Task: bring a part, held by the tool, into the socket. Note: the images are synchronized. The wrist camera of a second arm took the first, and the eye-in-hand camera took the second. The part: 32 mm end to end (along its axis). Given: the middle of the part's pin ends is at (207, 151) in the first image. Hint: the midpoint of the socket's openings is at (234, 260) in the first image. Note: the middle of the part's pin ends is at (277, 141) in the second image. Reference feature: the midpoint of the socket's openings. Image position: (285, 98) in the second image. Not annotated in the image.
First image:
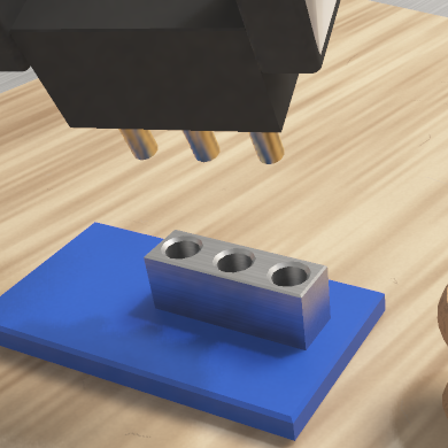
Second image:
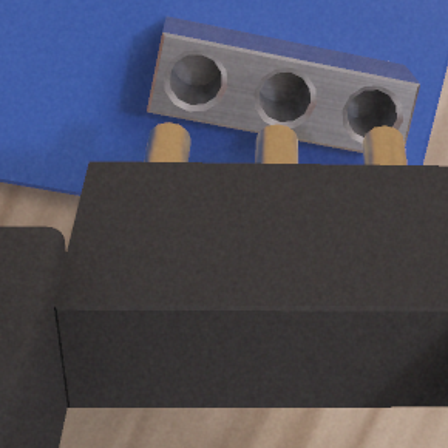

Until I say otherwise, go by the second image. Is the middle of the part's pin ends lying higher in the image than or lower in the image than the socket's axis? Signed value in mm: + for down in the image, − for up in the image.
-1
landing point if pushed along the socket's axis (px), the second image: (267, 94)
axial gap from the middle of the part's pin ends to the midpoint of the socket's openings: 22 mm

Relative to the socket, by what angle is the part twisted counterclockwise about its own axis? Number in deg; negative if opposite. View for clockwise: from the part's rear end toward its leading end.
12

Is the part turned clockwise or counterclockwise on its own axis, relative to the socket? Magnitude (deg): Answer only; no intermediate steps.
12° counterclockwise
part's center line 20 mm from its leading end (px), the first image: (166, 64)
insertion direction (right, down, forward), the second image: [-0.12, -0.22, 0.97]
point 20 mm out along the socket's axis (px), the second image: (296, 139)

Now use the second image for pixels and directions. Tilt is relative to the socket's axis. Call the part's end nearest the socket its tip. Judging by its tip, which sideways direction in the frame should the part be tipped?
Left

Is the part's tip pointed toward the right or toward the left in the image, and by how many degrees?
Toward the right, 4°

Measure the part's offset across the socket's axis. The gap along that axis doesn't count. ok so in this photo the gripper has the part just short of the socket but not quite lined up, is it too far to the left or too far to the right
too far to the left

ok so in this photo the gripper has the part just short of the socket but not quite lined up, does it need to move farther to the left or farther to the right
farther to the right
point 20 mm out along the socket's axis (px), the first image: (220, 166)
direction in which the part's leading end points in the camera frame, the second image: [-0.05, -0.56, 0.83]

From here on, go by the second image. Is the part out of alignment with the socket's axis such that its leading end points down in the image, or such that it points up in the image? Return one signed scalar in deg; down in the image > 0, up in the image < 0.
-21

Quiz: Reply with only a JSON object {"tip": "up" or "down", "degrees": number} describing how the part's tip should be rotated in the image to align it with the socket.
{"tip": "down", "degrees": 21}
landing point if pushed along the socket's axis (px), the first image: (223, 257)

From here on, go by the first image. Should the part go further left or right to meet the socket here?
right

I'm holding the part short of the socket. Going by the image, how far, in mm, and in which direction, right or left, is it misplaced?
2 mm, left

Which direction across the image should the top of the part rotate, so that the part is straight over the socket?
Right
